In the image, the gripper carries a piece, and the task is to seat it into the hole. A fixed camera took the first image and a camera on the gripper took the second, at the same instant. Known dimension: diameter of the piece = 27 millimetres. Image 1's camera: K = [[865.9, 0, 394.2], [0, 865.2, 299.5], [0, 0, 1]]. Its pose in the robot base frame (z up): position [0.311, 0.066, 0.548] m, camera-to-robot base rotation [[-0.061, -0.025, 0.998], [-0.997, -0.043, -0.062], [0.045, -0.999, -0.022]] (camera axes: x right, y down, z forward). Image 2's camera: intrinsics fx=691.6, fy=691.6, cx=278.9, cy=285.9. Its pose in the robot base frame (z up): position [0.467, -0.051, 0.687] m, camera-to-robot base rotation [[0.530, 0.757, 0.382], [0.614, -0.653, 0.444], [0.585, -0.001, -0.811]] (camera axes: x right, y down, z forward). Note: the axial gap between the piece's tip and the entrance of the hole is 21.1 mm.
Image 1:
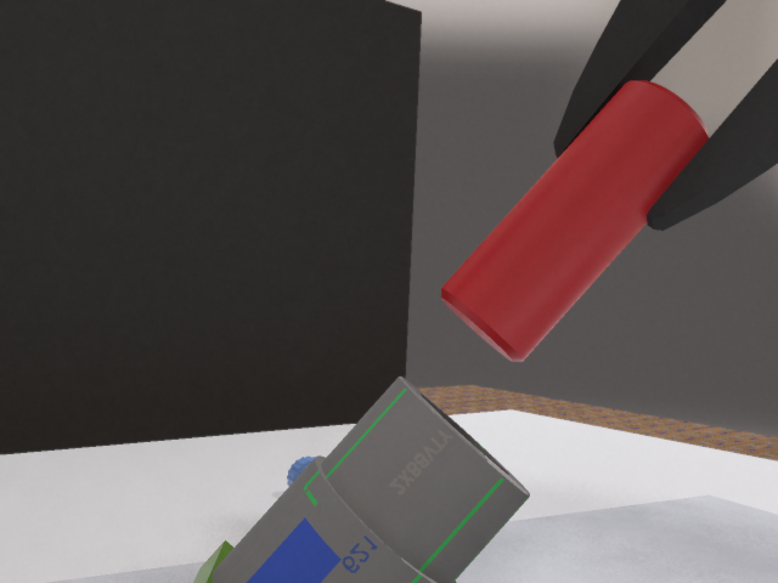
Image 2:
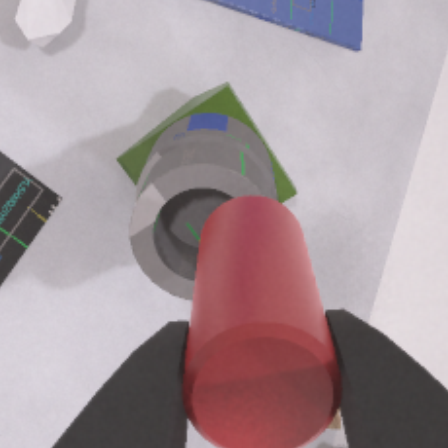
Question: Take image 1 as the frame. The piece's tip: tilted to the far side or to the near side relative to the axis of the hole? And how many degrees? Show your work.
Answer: If it were straight, the piece would be seen about 93° from end-on
It's seen about 93° from end-on
Its tail end leans 93 - 93 = 0°
=> 0°
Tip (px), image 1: (476, 329)
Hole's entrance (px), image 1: (464, 434)
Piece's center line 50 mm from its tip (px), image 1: (611, 180)
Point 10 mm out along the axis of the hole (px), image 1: (491, 403)
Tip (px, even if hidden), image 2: (252, 243)
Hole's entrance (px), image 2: (203, 236)
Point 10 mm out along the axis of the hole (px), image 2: (202, 248)
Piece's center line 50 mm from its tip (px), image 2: (258, 335)
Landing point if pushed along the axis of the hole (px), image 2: (250, 216)
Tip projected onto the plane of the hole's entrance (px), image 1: (419, 393)
